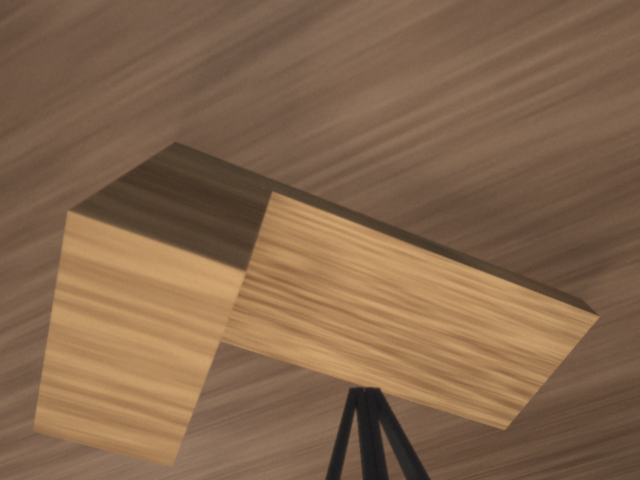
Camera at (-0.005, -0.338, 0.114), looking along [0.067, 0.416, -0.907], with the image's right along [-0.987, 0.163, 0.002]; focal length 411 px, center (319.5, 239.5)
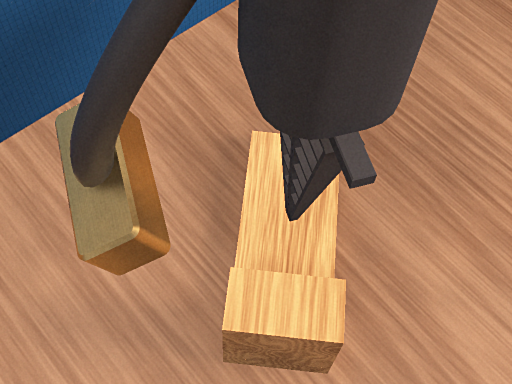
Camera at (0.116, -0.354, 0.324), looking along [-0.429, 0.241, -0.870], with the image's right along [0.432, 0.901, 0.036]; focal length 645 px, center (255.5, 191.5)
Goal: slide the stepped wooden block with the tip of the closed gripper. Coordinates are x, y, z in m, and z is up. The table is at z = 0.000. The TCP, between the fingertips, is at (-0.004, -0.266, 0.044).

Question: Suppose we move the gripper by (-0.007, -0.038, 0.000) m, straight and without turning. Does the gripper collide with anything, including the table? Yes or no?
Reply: No

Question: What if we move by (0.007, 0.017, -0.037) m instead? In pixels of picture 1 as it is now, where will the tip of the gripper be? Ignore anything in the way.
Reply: (338, 348)

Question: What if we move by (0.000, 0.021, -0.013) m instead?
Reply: (368, 414)

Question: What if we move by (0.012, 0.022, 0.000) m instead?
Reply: (325, 464)
